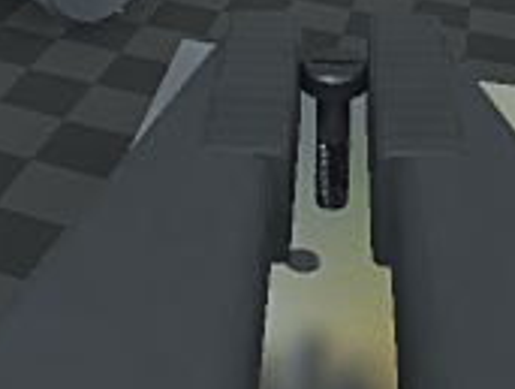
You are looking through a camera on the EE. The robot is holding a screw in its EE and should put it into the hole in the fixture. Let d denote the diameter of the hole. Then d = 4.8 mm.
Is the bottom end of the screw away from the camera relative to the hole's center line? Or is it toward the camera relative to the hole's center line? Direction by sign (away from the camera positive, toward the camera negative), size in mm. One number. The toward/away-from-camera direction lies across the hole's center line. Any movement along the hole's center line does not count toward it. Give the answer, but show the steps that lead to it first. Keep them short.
Tip at [331, 201], hole at [302, 260]
Gap along the axis ≈ 11.7 mm
Pushed straight in, it lands at [320, 275]
Its miss has a component of 12.2 px toward the camera
Scale that way ≈ 5.11 px/mm
Offset = 12.2 / 5.11 = 2.4 mm
So: -2.4

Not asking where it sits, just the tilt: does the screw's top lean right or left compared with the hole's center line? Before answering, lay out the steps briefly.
Tip at [331, 201]
10 mm back along its center line: [333, 130]
If it were straight, that would be at [342, 131]
The difference has a component of 9.5 px left
At about 8.93 px/mm, that's 9.5 / 8.93 = 1.1 mm
Its top leans asin(1.1 / 10) = 6° that way, so its tip points right
So: Left

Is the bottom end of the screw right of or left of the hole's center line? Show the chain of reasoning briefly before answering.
Tip at [331, 201], hole at [302, 260]
Gap along the axis ≈ 11.7 mm
Pushed straight in, it lands at [320, 275]
Its miss has a component of 20.3 px right
Scale that way ≈ 8.02 px/mm
Offset = 20.3 / 8.02 = 2.5 mm
So: Right

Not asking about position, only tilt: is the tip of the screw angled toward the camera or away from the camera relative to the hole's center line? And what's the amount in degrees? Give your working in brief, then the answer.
Tip at [331, 201]
10 mm back along its center line: [333, 130]
If it were straight, that would be at [342, 131]
The difference has a component of 0.3 px toward the camera
At about 4.72 px/mm, that's 0.3 / 4.72 = 0.1 mm
Its top leans asin(0.1 / 10) = 1° that way, so its tip points away from the camera
So: Away, 1°
